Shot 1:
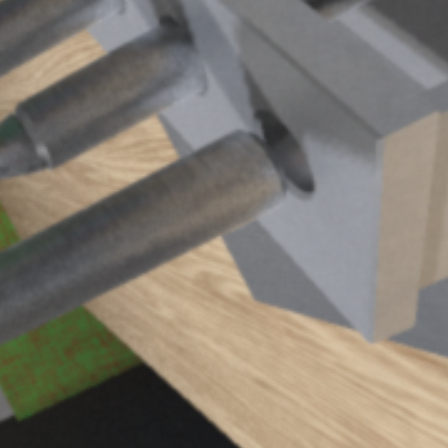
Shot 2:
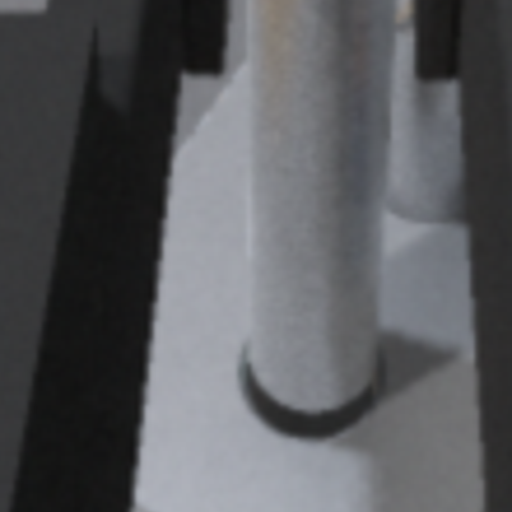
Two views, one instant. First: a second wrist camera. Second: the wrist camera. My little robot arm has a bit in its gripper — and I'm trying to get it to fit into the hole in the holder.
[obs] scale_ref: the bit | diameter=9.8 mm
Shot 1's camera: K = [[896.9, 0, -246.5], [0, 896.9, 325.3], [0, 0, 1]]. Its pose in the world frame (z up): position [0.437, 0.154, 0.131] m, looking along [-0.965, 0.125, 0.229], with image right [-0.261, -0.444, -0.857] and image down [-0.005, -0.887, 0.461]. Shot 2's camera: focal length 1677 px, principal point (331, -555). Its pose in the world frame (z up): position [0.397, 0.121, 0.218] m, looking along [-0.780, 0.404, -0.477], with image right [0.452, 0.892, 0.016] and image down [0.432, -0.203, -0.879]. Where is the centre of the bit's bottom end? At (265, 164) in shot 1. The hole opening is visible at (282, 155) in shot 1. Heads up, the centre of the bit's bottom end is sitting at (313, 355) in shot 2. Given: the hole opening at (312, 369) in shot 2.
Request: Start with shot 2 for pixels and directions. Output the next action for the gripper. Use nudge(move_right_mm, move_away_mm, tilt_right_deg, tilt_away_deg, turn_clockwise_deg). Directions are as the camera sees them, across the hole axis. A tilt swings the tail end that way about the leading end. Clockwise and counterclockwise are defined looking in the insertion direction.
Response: nudge(-0.1, 0.1, 0, 0, 0)
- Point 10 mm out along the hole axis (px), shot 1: (193, 200)
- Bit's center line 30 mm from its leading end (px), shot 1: (12, 292)
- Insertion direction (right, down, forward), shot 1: [0.86, -0.46, -0.23]
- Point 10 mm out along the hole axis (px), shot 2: (313, 285)
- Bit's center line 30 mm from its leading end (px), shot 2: (320, 79)
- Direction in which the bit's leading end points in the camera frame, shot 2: [-0.02, 0.88, 0.48]
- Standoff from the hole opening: 1.9 mm
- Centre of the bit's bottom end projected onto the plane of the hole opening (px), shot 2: (313, 370)
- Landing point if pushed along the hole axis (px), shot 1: (283, 155)
